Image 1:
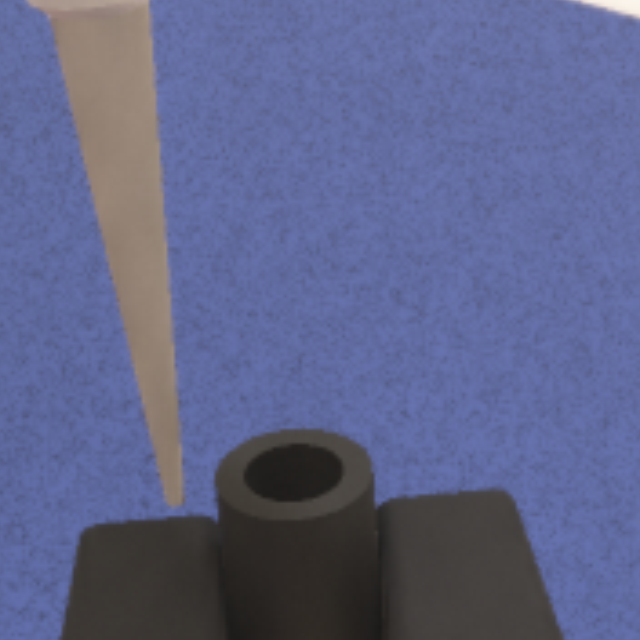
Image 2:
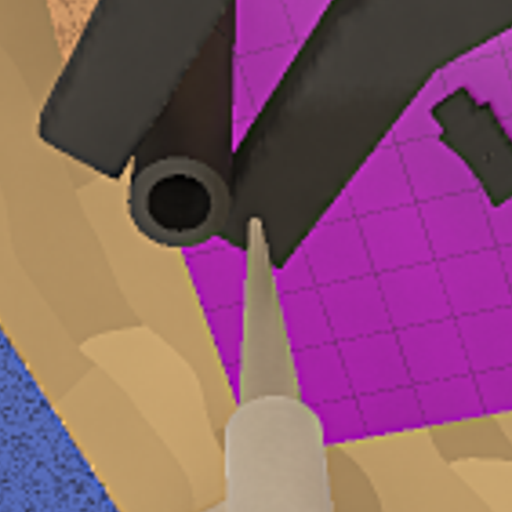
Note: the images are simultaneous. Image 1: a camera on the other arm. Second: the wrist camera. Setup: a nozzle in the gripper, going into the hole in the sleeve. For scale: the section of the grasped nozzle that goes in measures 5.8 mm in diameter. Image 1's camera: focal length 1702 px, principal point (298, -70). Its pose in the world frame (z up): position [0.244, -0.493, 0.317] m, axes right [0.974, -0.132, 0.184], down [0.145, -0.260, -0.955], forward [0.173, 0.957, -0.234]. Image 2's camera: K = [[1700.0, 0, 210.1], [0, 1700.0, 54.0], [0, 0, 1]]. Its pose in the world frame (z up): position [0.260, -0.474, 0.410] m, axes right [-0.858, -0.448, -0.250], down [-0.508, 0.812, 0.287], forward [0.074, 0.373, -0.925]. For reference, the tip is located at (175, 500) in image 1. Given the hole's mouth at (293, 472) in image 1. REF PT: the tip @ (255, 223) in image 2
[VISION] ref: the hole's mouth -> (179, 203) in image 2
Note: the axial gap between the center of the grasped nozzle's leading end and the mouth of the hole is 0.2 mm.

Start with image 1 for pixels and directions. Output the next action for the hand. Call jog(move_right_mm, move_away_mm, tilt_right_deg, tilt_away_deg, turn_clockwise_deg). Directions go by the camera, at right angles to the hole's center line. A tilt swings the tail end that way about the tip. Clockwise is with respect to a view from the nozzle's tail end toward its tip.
jog(7.6, 1.9, 3, 1, 0)
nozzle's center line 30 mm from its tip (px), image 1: (106, 54)
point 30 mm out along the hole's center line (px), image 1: (259, 29)
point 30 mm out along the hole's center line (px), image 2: (163, 378)
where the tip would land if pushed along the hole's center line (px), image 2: (255, 222)
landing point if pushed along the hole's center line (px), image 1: (175, 502)
